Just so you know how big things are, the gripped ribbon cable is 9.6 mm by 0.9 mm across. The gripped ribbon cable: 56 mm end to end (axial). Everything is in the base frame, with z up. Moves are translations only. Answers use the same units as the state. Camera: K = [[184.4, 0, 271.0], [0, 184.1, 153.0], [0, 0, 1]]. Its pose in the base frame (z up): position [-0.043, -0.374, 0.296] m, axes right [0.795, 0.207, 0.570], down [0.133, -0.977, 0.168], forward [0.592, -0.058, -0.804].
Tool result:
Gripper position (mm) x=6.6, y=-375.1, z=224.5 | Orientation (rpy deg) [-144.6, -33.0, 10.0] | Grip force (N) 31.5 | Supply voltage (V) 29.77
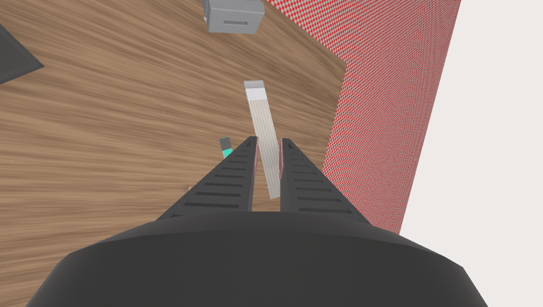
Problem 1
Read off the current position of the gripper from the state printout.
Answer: x=6.6, y=-375.1, z=224.5
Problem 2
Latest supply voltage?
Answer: 29.77 V
